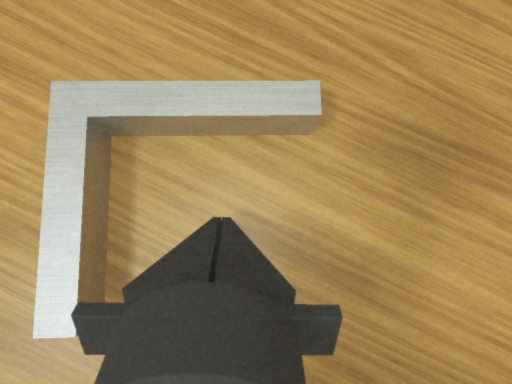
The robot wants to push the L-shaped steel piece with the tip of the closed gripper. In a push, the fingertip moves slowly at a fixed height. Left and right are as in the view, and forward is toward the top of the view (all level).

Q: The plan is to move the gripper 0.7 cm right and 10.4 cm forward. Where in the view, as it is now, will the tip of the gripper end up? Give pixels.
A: (237, 28)

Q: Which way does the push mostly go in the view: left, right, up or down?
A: up

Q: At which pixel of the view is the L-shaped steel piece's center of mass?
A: (144, 157)

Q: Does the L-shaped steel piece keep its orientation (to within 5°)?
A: No.

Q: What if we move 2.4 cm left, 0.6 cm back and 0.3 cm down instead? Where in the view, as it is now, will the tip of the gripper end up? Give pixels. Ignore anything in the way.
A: (172, 235)
